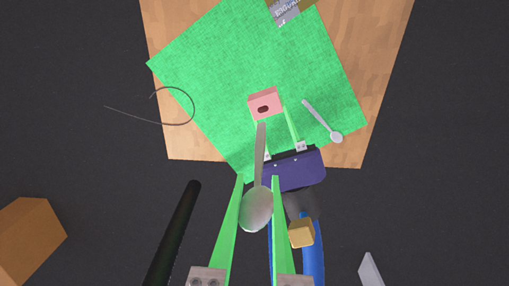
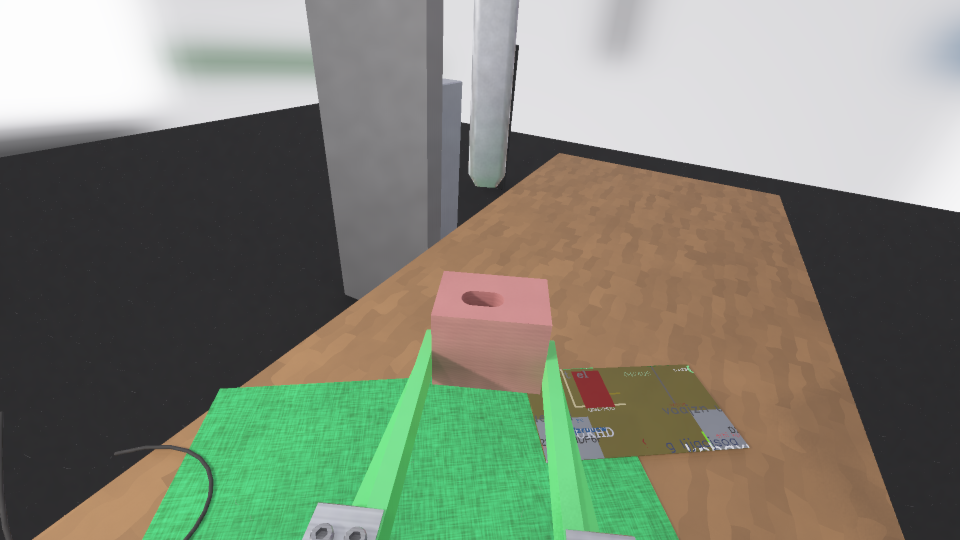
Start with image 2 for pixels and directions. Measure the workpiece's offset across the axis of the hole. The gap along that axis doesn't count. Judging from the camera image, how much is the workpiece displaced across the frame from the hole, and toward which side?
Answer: 1 mm toward the left

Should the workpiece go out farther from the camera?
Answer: Yes

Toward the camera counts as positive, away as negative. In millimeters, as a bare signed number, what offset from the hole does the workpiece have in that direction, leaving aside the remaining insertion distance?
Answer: 1

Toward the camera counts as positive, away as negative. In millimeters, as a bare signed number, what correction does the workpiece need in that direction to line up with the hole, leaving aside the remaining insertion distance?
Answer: -1

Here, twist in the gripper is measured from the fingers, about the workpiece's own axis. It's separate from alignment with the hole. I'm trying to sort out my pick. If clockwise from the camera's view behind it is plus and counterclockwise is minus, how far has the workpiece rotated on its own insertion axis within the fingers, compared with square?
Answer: -23°

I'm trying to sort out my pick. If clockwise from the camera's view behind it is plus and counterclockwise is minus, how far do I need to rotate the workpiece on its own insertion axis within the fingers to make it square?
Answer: 23°
